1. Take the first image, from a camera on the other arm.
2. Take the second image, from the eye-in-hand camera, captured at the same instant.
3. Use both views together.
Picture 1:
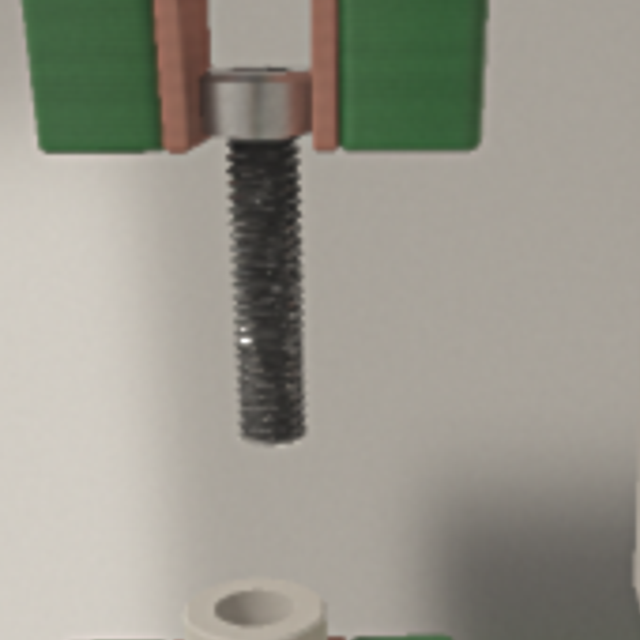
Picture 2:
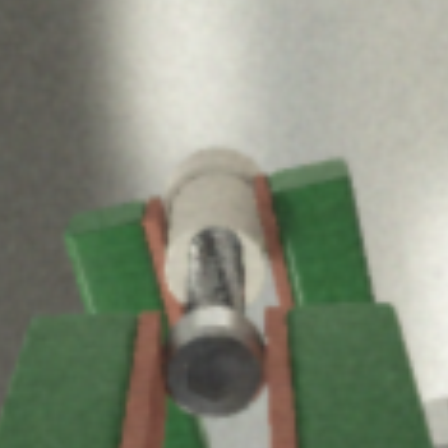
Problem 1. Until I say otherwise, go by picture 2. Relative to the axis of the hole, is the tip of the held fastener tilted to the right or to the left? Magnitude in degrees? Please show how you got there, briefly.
Tip at (215, 249)
30 mm back along its center line: (214, 344)
If it were straight, that would be at (213, 344)
The difference has a component of 1.0 px to the right
At about 8.21 px/mm, that's 1.0 / 8.21 = 0.1 mm
Its rear end leans asin(0.1 / 30) = 0° that way
Answer: 0°
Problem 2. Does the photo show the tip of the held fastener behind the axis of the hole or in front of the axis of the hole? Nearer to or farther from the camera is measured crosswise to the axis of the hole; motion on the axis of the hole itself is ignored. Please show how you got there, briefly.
Picture 2: tip at (215, 249), hole at (216, 271)
Picture 1: tip at (272, 435), hole at (254, 607)
Let g be the gap along the axis, d the offset away from picture 2's camera, and s the offset to the right in picture 2
s ≈ -0.1 mm
In picture 2 it looks -3.1 mm out along the axis: 0.4 g + 0.92 d = -3.1
In picture 1 it looks 19.4 mm out along the axis: 0.89 g - 0.43 d - 0.13 s = 19.4
Solving: g = 16.7 mm, d = -10.6 mm
Answer: In front
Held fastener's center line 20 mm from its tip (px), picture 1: (266, 255)
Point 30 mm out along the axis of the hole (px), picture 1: (241, 343)
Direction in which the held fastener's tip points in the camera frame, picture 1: [0.02, 0.88, 0.48]
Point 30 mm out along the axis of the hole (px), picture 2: (214, 359)
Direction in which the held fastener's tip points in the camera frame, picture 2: [-0.03, -0.43, 0.90]
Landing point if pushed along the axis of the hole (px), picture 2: (216, 208)
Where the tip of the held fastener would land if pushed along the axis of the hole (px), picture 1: (277, 568)
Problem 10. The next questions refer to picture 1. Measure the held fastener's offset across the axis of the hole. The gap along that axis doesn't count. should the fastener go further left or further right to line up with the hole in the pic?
further left
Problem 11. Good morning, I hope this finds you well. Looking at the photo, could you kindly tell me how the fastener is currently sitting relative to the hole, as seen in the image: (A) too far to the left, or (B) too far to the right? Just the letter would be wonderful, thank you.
B
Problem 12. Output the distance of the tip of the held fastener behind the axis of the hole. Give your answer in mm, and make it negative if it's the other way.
10.3
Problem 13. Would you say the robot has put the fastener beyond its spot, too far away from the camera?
Yes
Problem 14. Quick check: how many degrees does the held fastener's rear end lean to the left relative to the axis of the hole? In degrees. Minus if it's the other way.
0
